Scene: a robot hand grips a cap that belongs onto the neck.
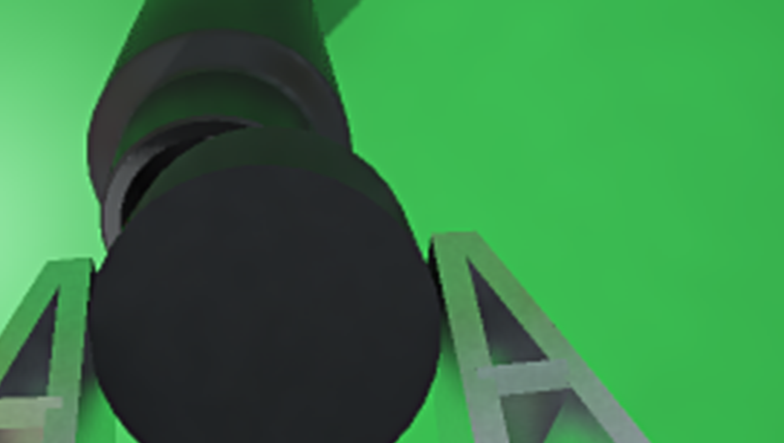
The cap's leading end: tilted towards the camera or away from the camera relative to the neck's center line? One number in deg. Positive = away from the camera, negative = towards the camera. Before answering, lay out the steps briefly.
If it were straight, the cap would be seen about 28° from end-on
It's seen about 18° from end-on
Its back end leans 28 - 18 = 10° towards the camera, so its leading end points away from the camera
Answer: 10
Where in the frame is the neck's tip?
(214, 226)
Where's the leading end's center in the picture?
(270, 270)
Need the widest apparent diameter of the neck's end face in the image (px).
221 px
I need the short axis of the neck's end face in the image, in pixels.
200 px
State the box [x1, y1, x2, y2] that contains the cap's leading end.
[126, 125, 415, 402]
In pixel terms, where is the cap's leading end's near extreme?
(274, 125)
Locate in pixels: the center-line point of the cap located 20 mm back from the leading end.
(264, 333)
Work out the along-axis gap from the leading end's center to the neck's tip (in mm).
13.5 mm
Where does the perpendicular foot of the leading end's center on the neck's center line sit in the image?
(211, 276)
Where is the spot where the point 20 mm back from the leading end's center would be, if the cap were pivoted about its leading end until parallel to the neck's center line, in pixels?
(275, 367)
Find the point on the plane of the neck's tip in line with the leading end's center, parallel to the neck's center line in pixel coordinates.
(267, 220)
